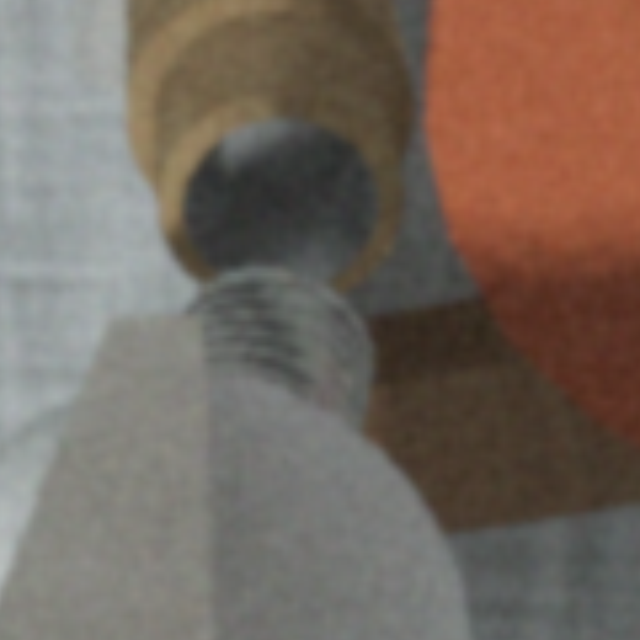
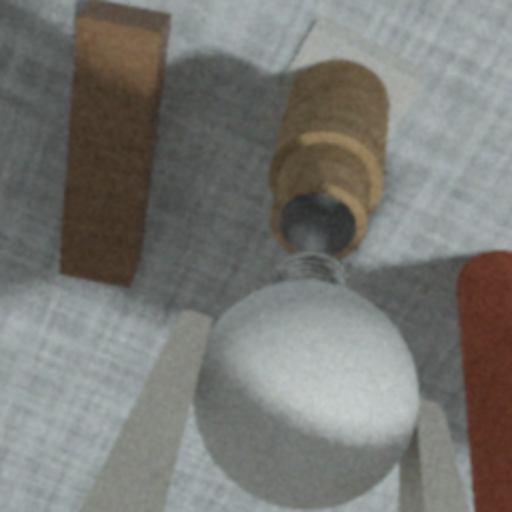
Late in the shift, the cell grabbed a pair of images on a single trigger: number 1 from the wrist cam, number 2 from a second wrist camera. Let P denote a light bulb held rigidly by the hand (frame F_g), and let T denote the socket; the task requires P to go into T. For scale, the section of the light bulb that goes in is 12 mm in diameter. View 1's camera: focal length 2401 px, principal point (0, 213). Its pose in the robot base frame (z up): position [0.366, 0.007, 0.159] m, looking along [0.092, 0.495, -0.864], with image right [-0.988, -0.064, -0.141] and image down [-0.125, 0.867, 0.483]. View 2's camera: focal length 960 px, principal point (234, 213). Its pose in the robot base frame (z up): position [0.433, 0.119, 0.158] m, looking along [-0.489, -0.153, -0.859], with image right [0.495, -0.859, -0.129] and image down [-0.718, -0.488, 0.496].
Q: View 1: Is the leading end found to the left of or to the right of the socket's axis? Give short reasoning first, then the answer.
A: Leading end at (272, 351), socket at (280, 207)
Gap along the axis ≈ 17.1 mm
Pushed straight in, it lands at (258, 208)
Its miss has a component of 22.1 px to the left
Scale that way ≈ 15.64 px/mm
Offset = 22.1 / 15.64 = 1.4 mm
Answer: Left
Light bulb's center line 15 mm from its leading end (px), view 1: (230, 502)
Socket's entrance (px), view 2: (317, 224)
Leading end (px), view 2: (309, 284)
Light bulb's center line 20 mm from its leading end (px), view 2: (306, 358)
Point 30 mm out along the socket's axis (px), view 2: (295, 350)
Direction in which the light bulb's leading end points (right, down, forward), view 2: [0.09, -0.41, 0.91]
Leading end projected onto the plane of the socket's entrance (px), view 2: (320, 218)
